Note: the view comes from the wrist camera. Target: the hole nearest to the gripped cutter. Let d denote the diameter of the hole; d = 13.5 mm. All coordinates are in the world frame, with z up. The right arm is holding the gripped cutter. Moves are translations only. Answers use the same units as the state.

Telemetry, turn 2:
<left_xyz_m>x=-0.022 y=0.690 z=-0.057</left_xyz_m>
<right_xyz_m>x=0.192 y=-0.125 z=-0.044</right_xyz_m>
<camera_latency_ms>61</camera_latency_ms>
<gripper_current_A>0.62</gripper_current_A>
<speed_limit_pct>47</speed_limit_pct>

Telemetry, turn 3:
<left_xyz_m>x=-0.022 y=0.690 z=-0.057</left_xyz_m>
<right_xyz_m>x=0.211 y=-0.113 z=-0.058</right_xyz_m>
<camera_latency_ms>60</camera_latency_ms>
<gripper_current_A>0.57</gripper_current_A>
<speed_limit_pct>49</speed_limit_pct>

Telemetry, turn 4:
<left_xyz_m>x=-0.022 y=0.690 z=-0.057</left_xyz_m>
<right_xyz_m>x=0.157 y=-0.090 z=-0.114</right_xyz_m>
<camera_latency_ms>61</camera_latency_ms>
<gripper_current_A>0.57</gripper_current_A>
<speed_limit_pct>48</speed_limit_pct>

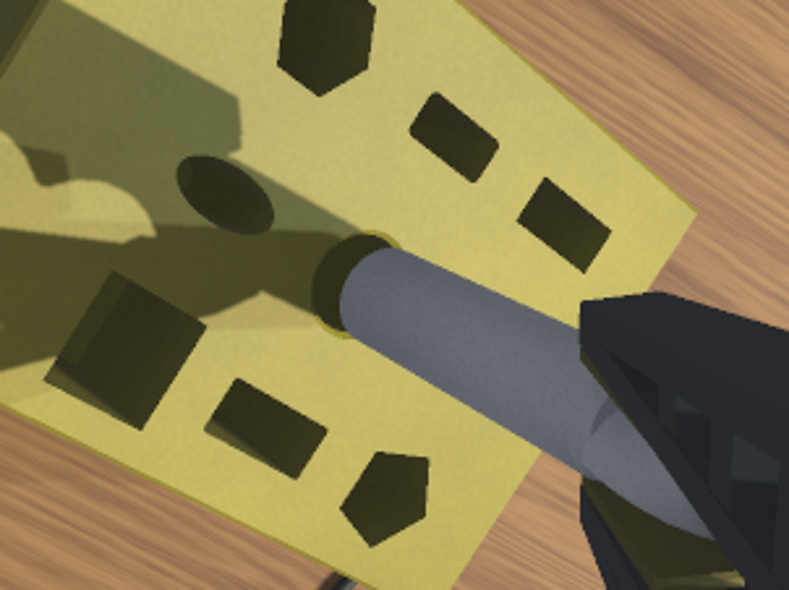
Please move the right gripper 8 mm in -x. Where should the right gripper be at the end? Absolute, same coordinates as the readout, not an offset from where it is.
x=0.149 y=-0.090 z=-0.114

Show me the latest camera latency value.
61 ms
